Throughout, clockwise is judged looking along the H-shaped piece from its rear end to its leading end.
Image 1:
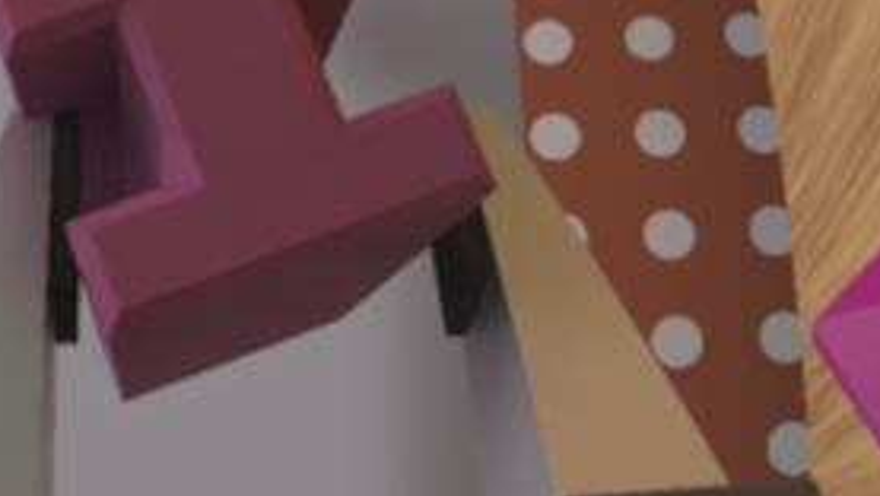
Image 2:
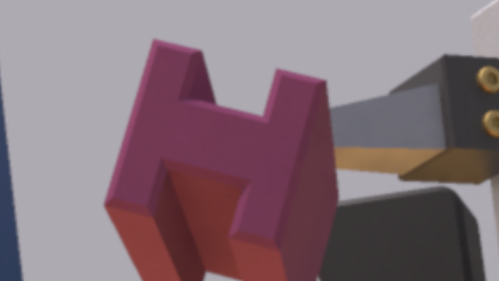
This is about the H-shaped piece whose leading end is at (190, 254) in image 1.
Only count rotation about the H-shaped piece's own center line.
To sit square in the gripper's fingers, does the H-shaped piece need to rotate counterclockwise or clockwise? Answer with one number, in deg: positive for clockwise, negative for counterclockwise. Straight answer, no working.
20
